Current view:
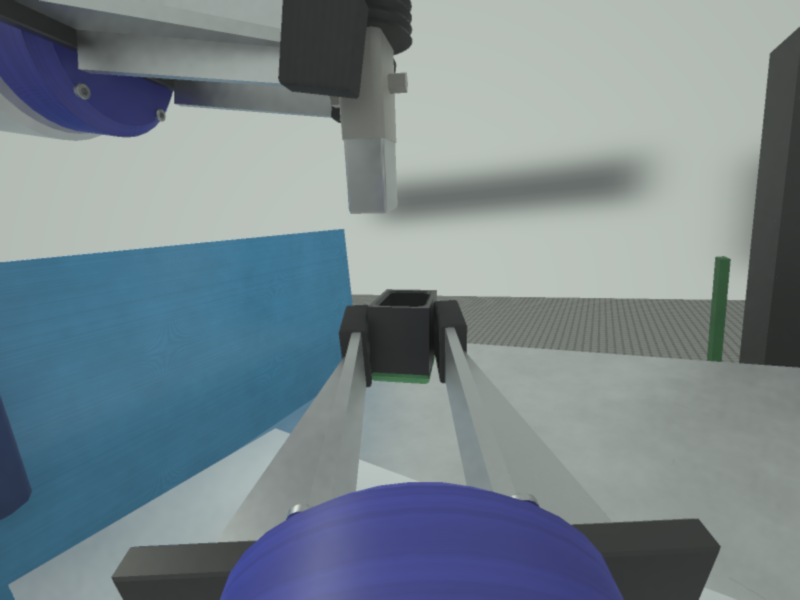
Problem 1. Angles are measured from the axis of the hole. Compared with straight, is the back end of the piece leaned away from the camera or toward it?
Toward the camera
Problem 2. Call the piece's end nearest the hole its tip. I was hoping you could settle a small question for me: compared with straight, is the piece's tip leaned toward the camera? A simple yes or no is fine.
No
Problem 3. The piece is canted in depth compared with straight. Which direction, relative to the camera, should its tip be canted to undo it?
Toward the camera
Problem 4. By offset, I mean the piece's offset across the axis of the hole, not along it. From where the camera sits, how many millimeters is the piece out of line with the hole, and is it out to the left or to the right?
11.0 mm, to the left
